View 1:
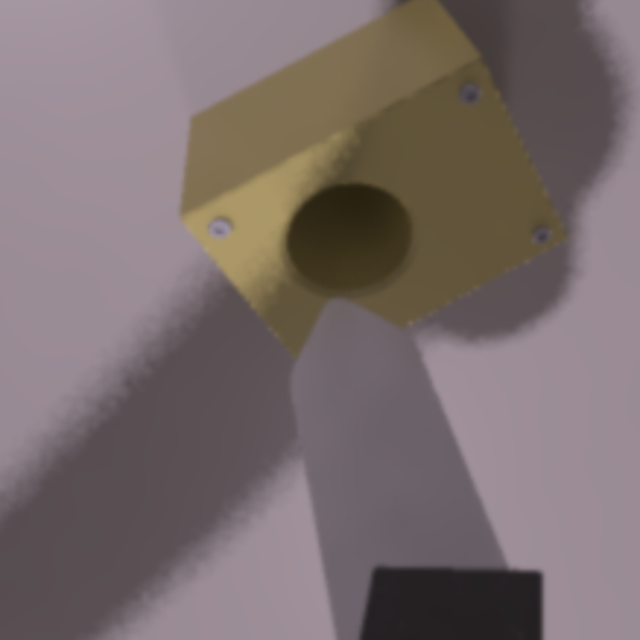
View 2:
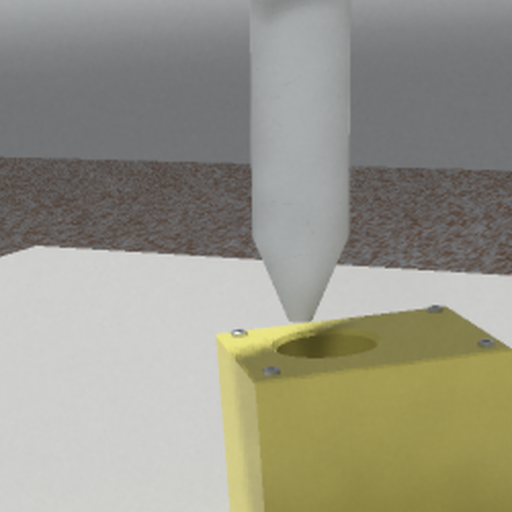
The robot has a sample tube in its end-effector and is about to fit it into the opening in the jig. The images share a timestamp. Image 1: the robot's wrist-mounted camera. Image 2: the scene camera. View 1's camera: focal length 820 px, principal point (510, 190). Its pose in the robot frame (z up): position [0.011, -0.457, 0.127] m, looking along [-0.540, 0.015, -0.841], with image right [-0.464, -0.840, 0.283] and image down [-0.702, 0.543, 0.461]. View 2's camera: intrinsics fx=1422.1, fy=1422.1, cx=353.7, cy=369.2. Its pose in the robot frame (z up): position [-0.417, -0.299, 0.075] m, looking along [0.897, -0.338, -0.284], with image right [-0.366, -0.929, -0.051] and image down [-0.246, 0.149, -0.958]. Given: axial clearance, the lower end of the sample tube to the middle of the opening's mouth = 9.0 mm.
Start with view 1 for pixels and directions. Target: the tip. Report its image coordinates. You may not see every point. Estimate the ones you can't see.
(338, 310)

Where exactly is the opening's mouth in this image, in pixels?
(351, 241)

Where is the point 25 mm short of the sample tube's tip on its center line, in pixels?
(360, 386)

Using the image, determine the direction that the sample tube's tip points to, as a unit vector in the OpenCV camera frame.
[-0.34, -0.43, 0.84]

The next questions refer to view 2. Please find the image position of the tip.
(300, 320)

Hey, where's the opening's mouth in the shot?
(326, 342)

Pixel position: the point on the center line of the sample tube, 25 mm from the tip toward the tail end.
(300, 223)

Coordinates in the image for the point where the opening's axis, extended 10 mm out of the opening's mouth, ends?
(324, 305)

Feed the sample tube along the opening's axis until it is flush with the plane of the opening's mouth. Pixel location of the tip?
(302, 353)

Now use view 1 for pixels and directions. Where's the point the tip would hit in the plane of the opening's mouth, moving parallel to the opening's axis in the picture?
(333, 286)

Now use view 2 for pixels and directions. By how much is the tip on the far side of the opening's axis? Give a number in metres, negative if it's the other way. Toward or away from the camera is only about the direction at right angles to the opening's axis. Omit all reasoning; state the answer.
-0.0095

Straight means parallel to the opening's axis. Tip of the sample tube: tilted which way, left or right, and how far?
4° to the left

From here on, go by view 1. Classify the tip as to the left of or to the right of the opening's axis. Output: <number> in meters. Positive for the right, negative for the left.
-0.0055

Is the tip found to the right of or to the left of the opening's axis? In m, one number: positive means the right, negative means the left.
-0.0055
